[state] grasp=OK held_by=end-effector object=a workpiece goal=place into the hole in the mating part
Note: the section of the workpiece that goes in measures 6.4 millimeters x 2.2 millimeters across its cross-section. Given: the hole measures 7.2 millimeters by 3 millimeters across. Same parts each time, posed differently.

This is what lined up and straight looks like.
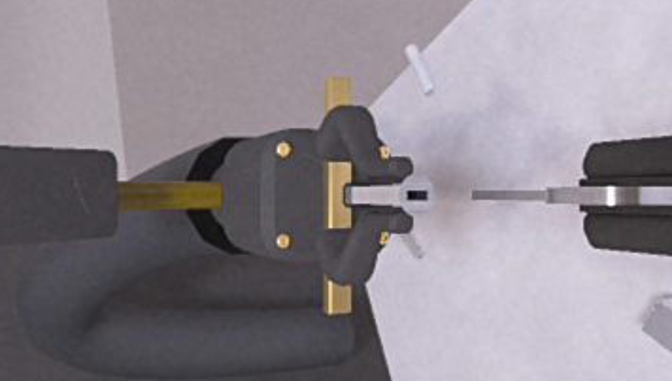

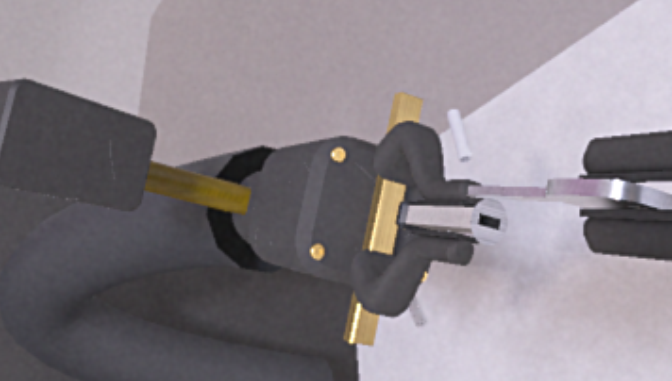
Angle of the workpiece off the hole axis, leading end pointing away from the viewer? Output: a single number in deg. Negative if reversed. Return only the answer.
-2
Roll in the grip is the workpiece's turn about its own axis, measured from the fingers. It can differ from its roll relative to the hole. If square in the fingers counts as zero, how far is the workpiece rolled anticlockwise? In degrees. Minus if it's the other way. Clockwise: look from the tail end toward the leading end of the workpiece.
-12

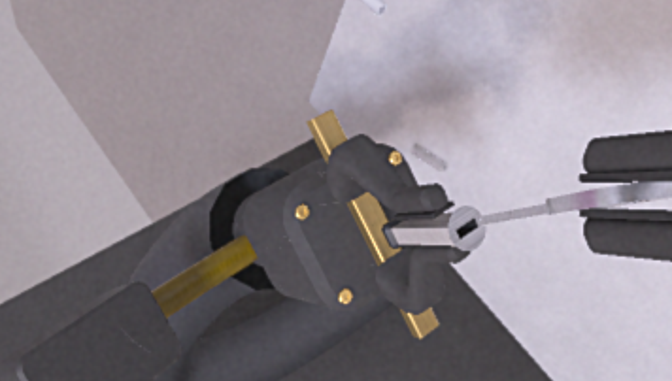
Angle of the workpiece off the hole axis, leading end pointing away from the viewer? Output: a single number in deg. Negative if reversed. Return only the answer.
2
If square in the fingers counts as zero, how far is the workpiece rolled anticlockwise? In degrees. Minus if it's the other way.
5

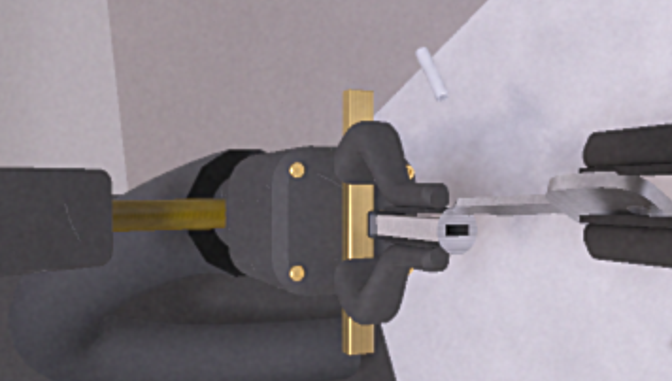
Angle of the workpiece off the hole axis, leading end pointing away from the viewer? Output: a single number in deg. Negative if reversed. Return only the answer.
-8
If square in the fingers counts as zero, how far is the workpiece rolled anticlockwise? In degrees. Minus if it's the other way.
-26

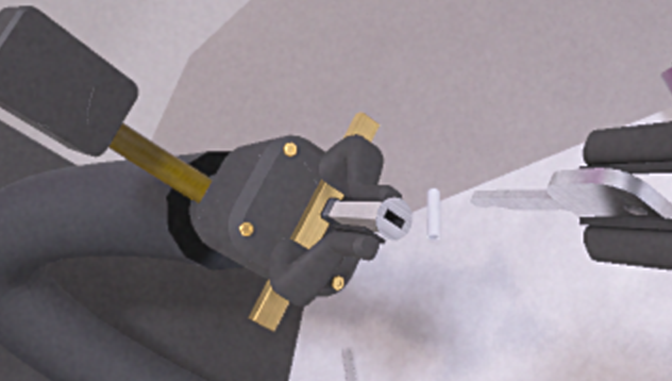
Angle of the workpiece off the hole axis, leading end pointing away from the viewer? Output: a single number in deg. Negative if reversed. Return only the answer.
1
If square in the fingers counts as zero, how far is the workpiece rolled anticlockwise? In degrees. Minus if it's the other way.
-29

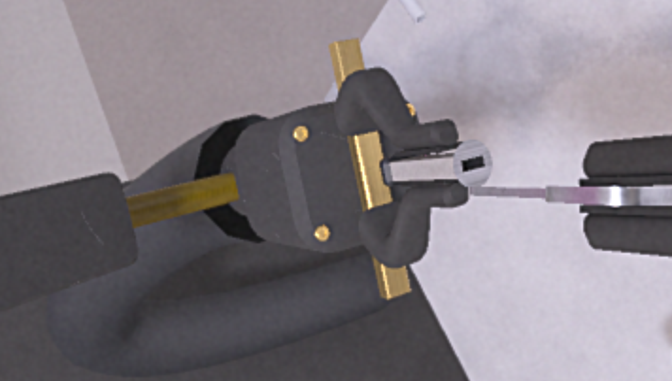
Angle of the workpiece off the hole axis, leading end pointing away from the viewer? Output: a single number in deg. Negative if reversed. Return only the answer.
0
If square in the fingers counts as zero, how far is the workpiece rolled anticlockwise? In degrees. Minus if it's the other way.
0

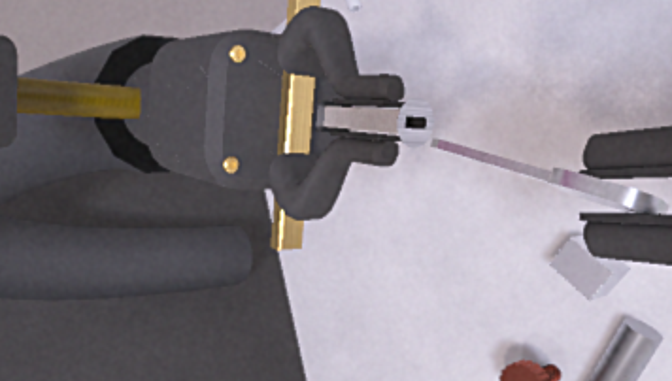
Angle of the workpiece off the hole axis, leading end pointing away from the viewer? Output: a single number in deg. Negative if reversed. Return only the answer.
-13
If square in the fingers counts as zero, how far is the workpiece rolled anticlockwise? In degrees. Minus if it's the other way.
-9

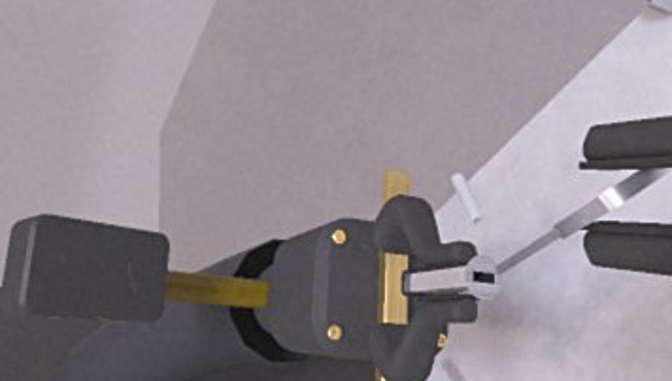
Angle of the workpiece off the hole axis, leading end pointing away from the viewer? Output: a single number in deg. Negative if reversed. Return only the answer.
3
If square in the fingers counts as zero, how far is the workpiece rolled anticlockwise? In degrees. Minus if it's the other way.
25
